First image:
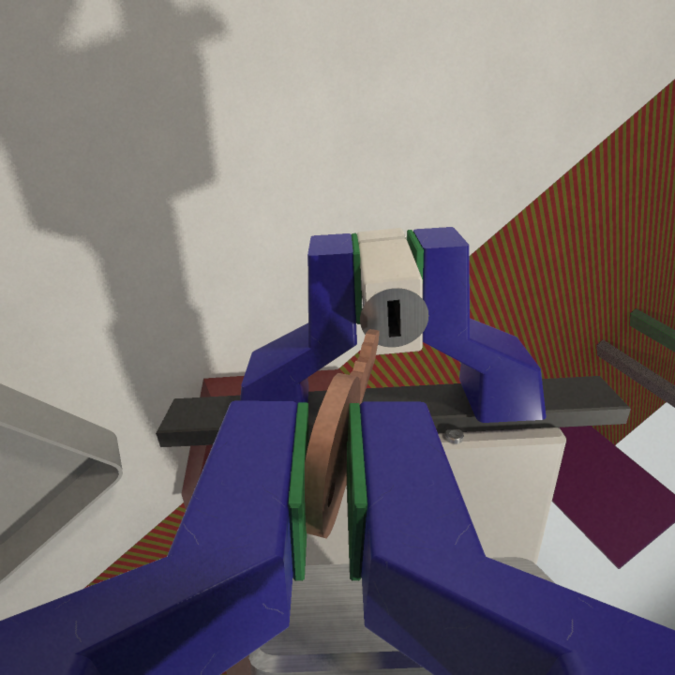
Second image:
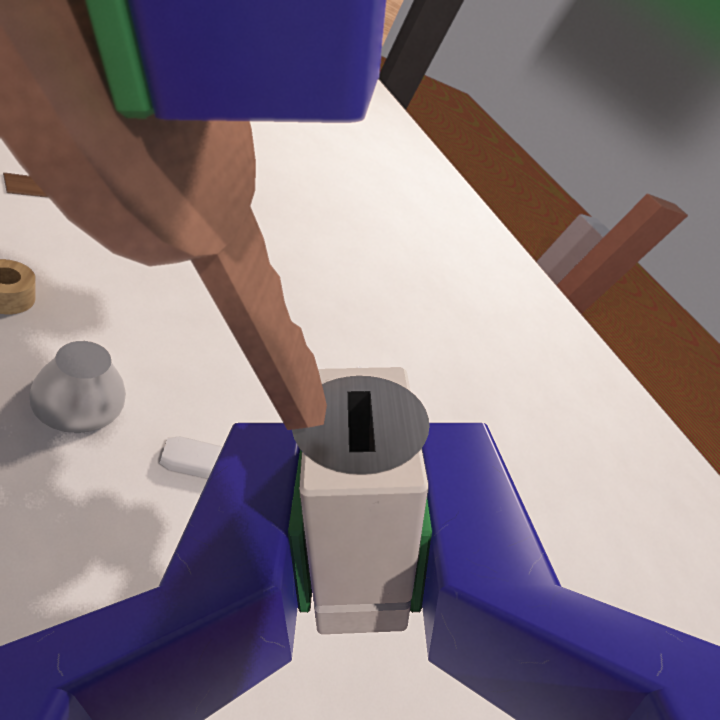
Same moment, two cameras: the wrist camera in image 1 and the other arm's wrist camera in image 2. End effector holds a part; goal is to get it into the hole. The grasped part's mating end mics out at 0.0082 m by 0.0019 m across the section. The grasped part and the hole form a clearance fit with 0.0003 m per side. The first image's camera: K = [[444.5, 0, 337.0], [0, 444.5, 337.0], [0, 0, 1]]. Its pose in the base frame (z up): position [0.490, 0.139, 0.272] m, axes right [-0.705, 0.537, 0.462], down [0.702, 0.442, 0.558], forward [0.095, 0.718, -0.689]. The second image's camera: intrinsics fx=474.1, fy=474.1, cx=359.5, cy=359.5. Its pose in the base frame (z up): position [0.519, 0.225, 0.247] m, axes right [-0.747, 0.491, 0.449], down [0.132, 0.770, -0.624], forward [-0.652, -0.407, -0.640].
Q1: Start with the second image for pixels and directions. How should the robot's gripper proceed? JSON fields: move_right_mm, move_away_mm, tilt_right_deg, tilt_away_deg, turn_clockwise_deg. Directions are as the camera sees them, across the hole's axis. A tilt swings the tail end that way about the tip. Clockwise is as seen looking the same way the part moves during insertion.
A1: {"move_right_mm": 4.5, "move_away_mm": 1.7, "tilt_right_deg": 16, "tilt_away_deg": 2, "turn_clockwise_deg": -7}
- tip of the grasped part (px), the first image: (374, 334)
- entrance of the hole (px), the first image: (394, 318)
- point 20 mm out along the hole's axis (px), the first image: (408, 379)
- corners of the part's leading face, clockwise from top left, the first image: (370, 329), (379, 330), (378, 340), (369, 338)
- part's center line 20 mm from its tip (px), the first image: (351, 401)
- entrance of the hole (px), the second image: (360, 419)
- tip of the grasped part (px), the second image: (315, 416)
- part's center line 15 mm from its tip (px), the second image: (252, 288)
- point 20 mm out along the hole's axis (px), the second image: (361, 236)
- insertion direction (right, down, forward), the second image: [0.00, 0.79, 0.61]
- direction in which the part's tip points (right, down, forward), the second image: [0.27, 0.73, 0.63]
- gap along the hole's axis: 2.5 mm
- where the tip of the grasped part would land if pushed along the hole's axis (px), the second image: (317, 433)
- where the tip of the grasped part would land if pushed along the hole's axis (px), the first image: (373, 328)
